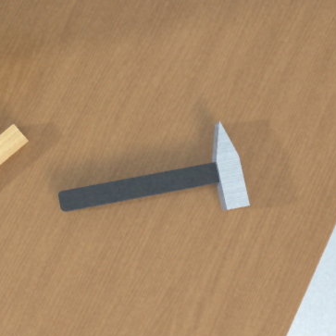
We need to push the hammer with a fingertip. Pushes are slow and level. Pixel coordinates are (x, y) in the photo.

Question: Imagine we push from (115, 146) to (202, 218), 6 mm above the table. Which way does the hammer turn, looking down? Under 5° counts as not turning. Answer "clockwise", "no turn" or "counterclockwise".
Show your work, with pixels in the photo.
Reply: In the photo, it goes mostly right.
The center of mass is at (218, 174).
The push's line passes below the center of mass.
Pushing right, below the center of mass, turns it counterclockwise.
Answer: counterclockwise
